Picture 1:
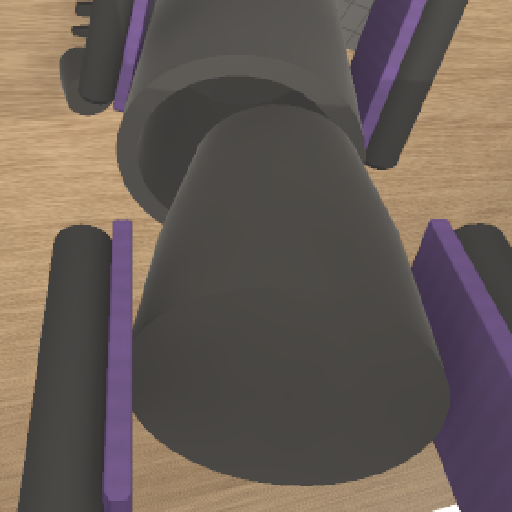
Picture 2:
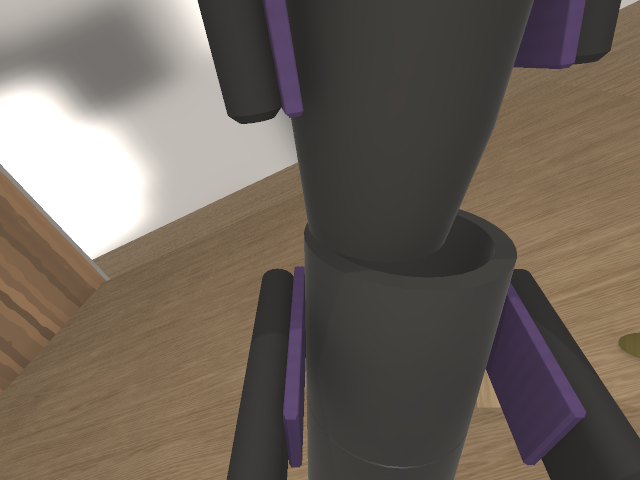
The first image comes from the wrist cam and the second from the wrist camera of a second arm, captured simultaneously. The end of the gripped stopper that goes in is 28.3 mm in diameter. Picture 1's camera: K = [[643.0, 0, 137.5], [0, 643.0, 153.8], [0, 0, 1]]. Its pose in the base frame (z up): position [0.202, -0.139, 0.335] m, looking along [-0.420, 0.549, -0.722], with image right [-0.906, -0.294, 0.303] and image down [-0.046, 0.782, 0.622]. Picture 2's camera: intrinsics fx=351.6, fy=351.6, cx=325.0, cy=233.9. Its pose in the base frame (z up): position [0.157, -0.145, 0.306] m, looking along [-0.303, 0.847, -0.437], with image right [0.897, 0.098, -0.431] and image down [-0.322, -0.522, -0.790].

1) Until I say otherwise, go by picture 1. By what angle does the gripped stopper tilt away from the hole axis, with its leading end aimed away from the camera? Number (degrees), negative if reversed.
4
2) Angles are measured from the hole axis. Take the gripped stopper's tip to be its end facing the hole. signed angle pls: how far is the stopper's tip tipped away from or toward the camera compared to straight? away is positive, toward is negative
+4°
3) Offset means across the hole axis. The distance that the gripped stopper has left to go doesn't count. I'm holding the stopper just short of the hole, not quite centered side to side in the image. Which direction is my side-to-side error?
Rightward.
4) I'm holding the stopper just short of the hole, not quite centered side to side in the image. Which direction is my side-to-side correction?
Leftward.
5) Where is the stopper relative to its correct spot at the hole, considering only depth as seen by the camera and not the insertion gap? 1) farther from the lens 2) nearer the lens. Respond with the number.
1
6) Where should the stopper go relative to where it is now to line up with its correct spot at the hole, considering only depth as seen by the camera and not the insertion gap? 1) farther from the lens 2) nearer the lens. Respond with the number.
2
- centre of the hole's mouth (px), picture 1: [236, 162]
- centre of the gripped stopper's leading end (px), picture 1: [274, 175]
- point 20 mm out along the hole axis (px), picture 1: [231, 268]
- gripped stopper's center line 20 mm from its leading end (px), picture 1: [275, 279]
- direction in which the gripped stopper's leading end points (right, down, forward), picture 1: [0.16, -0.57, 0.81]
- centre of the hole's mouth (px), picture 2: [405, 232]
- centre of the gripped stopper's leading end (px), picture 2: [375, 224]
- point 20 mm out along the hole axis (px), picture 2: [419, 110]
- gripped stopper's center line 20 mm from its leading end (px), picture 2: [390, 98]
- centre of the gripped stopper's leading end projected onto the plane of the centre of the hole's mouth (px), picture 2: [375, 233]
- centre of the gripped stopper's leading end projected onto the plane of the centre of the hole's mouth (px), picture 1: [274, 167]
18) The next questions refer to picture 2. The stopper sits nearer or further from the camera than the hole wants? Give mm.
Nearer, 1.7 mm.
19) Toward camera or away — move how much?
1.7 mm away from the camera.
